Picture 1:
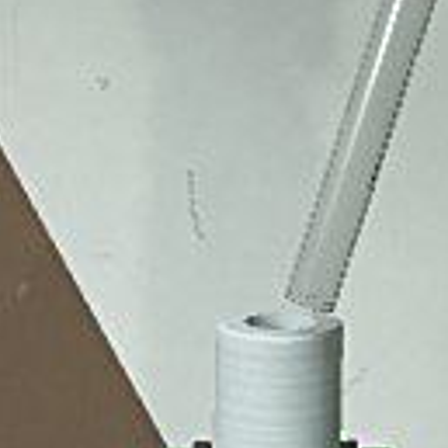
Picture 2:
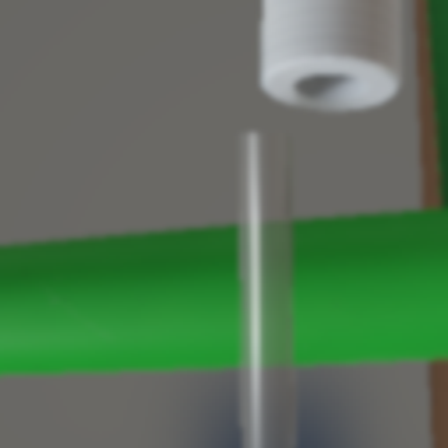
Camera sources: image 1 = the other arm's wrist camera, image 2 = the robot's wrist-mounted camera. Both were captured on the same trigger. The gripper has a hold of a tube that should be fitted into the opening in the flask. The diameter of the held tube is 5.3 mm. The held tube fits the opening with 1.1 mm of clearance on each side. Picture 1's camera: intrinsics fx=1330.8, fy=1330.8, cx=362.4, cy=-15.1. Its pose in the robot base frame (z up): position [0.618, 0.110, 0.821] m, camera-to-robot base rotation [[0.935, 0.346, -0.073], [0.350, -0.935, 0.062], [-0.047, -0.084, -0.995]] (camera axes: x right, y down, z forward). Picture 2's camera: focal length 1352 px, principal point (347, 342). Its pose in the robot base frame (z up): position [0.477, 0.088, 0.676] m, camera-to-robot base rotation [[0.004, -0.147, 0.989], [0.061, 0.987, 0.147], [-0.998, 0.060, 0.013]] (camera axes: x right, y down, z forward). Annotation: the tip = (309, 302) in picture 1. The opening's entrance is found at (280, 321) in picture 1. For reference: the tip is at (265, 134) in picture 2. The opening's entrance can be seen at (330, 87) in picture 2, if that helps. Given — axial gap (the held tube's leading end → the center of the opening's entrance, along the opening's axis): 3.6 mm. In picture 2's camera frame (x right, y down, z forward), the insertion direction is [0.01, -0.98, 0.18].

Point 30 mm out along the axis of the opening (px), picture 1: (287, 37)
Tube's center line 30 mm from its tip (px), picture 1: (401, 19)
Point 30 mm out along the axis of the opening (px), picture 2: (325, 389)
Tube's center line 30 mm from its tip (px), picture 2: (268, 428)
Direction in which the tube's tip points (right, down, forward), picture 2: [0.00, -0.99, -0.11]
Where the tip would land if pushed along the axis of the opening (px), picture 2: (266, 100)
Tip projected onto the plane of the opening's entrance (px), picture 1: (308, 338)
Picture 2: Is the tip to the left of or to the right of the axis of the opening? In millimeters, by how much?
Left, 6 mm
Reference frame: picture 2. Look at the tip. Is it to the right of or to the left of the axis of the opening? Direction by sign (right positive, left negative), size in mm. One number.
-6
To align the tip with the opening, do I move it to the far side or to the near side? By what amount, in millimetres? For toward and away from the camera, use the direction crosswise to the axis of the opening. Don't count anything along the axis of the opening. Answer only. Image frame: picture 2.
Near side, 4 mm
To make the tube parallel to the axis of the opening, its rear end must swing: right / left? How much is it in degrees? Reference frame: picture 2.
Left, 2°
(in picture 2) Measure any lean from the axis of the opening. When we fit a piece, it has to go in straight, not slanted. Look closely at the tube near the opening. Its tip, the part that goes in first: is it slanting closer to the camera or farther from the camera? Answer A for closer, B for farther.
A
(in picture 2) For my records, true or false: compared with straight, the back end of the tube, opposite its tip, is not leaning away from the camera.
False
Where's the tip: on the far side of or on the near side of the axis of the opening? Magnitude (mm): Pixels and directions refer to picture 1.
Near side, 7 mm
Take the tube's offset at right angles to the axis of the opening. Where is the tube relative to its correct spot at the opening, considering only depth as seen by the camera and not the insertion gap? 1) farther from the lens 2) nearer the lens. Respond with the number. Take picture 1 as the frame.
2
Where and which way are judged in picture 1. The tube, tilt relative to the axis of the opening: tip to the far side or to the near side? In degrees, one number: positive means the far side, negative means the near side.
1
